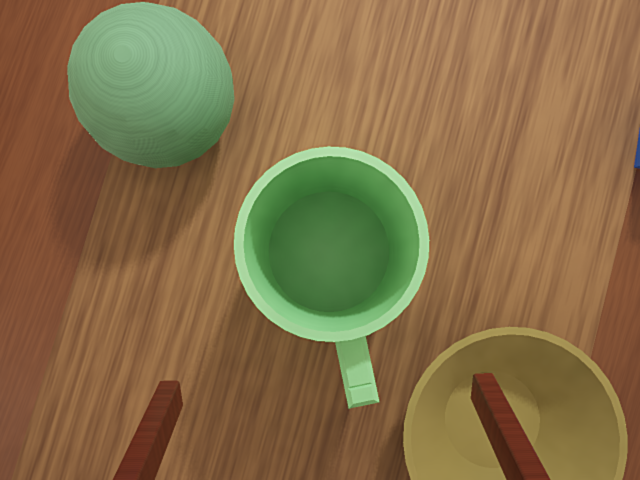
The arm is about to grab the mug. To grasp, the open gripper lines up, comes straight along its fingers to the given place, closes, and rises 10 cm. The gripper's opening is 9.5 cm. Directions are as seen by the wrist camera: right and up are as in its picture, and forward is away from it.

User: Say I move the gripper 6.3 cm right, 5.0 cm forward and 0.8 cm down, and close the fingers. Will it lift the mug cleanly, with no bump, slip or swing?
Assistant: No
